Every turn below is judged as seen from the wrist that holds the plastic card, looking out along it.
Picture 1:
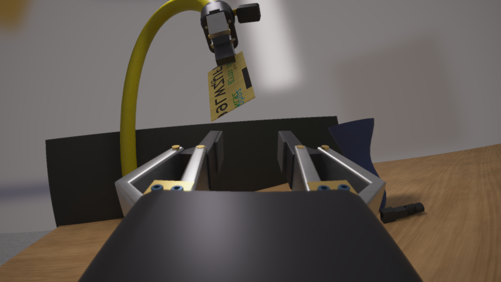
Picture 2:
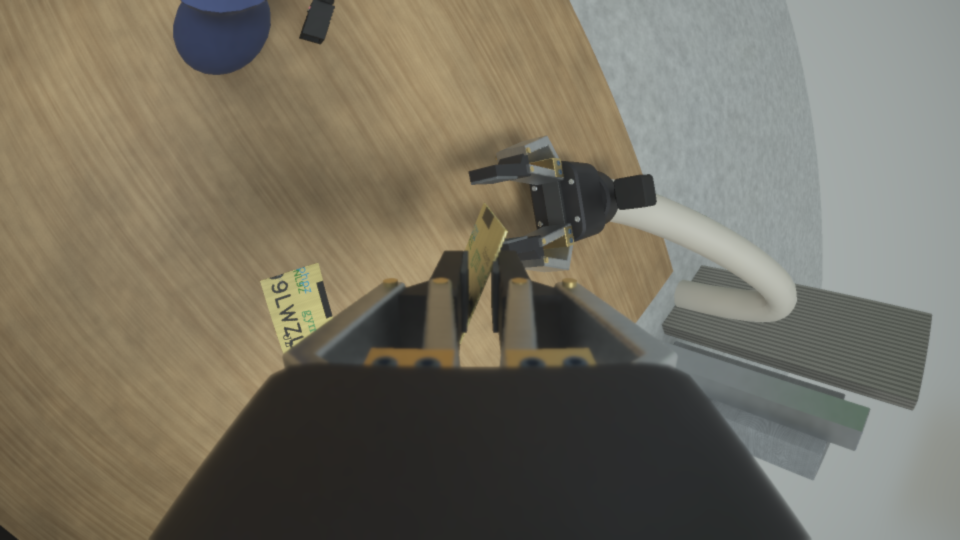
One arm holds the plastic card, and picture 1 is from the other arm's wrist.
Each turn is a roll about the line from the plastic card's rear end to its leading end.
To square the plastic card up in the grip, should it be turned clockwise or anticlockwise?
Anticlockwise
